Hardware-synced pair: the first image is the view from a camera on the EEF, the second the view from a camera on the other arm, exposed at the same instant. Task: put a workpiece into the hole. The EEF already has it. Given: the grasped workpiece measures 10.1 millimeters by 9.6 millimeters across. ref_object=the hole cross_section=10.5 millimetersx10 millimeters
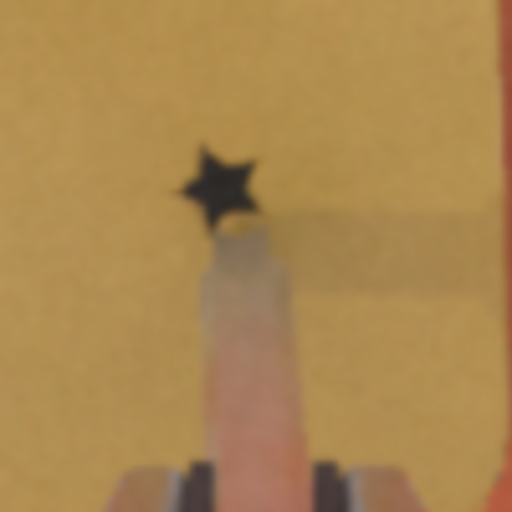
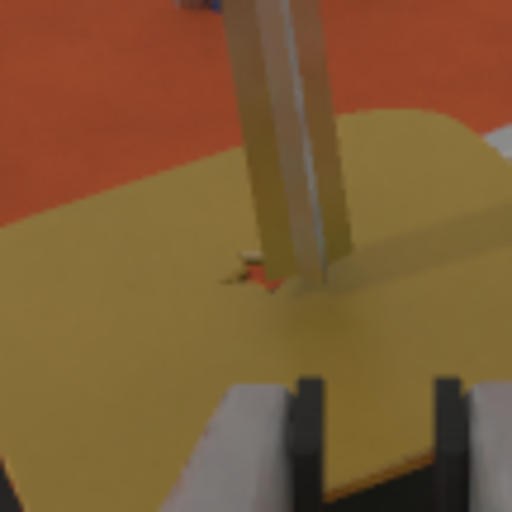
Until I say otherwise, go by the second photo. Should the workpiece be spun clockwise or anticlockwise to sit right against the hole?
clockwise
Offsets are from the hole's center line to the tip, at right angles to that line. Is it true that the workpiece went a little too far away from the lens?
No
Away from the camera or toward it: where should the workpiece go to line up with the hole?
Away from it
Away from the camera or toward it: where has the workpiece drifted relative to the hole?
Toward it
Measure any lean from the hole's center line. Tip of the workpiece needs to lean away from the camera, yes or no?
No
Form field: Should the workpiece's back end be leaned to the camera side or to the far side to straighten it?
The back end should be leaned 9° to the far side.
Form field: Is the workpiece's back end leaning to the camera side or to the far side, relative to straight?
The back end leans 9° to the camera side.
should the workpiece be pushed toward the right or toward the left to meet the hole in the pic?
toward the left
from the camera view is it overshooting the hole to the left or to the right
to the right
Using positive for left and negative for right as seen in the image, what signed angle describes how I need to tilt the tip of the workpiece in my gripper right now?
-3°
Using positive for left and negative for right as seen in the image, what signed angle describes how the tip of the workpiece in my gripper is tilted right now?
3°
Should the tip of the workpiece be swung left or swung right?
It should be swung right.
